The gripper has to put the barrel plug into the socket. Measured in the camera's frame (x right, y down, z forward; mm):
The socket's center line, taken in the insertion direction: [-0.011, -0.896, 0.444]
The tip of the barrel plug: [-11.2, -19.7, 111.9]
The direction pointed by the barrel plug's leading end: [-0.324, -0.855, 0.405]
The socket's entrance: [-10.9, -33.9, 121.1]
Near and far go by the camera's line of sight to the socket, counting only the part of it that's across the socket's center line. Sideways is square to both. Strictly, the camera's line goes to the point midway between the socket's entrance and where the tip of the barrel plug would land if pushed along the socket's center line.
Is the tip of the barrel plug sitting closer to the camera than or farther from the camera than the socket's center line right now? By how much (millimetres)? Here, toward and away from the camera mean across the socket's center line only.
1.8 mm closer
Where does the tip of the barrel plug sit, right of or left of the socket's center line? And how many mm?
0.6 mm left
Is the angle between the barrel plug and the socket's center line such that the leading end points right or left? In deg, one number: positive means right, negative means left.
-18
